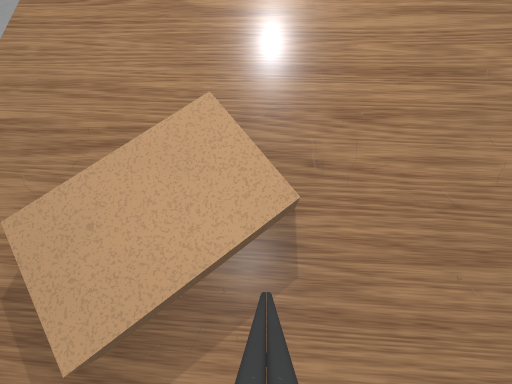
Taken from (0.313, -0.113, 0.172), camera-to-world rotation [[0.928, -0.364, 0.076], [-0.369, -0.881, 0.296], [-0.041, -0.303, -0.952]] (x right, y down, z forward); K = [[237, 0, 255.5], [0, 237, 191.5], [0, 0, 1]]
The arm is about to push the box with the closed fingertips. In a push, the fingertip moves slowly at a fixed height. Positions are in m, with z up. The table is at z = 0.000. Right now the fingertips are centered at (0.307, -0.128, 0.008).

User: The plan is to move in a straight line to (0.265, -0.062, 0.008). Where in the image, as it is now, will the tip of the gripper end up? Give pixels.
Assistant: (176, 224)

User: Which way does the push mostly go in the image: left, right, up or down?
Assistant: left

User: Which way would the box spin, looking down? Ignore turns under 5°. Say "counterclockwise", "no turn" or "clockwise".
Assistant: no turn

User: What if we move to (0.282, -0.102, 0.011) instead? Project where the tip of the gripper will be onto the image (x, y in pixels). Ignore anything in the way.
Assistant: (216, 269)

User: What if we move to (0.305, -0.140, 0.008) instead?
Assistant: (271, 315)
